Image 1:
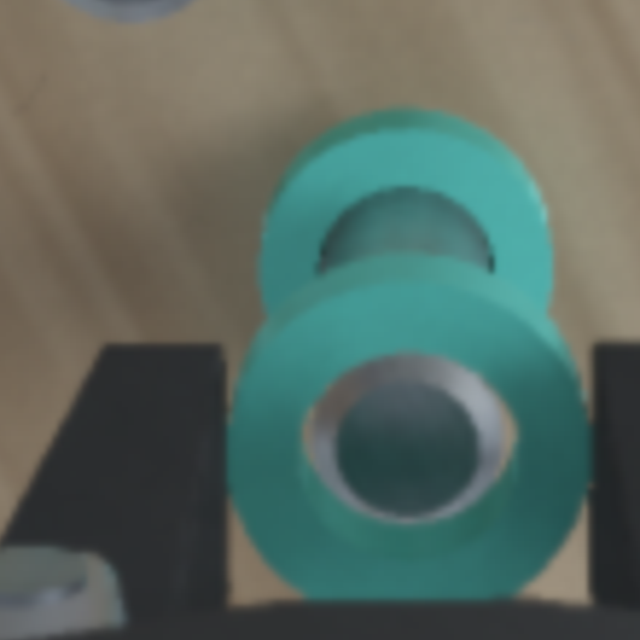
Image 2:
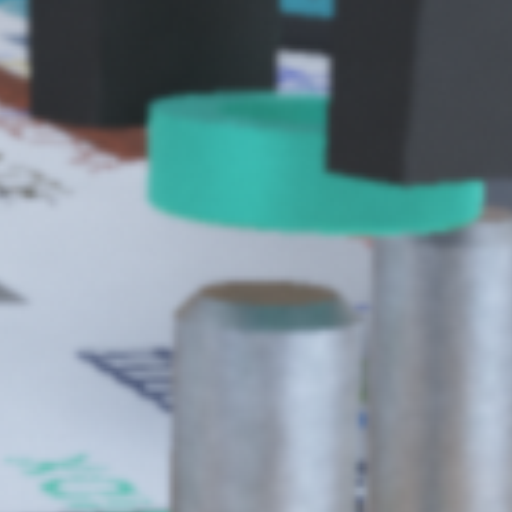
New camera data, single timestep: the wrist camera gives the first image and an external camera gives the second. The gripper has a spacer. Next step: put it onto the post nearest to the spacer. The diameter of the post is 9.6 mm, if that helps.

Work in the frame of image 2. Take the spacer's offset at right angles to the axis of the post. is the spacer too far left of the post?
no

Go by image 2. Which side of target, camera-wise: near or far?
Far.
